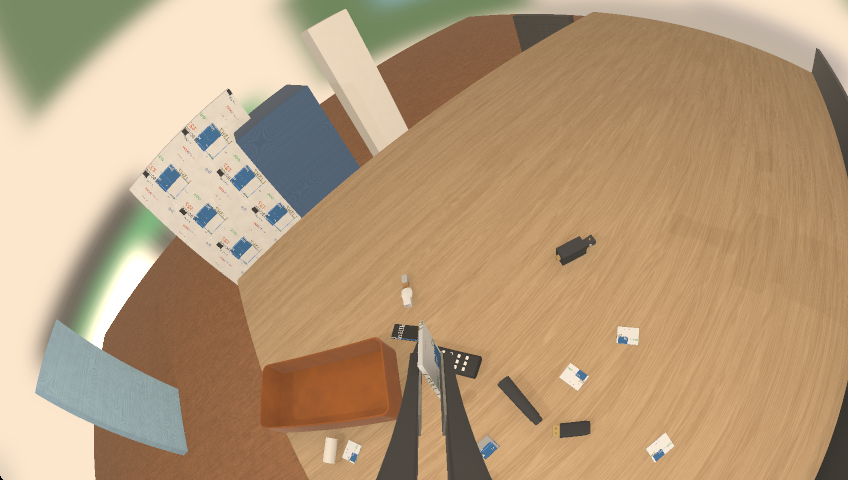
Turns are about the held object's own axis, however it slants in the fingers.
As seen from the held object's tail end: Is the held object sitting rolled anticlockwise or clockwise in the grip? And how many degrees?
24 degrees anticlockwise
